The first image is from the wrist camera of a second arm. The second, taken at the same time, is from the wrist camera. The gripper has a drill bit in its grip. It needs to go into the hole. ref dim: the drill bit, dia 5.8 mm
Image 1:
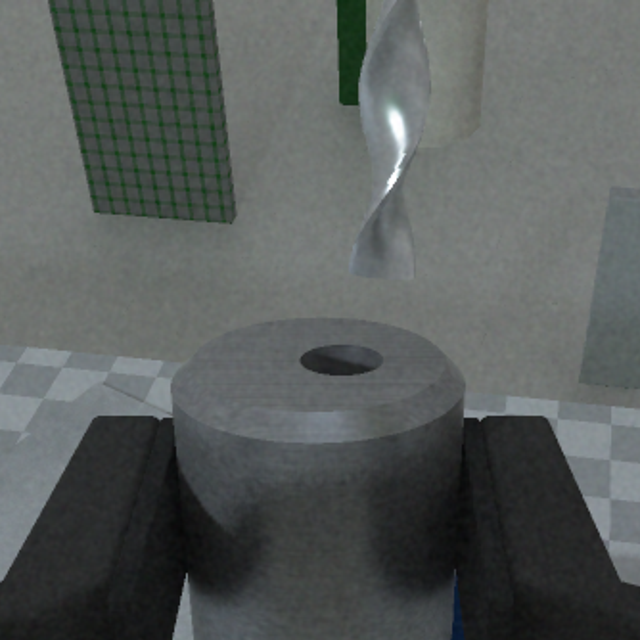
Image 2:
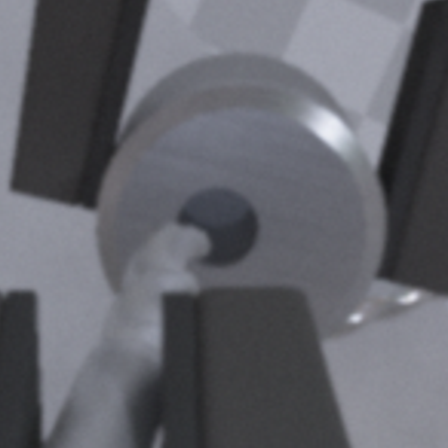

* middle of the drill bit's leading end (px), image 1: [381, 274]
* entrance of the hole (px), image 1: [341, 359]
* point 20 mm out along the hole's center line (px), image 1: [340, 128]
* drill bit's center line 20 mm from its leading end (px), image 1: [399, 23]
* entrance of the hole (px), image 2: [217, 228]
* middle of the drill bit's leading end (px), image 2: [177, 239]
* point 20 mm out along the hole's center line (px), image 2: [217, 280]
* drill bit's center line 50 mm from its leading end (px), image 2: [108, 425]
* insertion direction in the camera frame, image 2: [0.06, -0.31, 0.95]
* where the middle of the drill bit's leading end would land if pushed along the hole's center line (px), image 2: [179, 221]
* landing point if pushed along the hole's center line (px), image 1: [380, 358]

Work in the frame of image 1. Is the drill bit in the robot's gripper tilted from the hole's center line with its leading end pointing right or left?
left

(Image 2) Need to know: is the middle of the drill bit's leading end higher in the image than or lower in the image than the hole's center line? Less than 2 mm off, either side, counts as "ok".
ok

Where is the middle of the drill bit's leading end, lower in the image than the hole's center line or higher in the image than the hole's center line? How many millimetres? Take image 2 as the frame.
higher, 0.6 mm
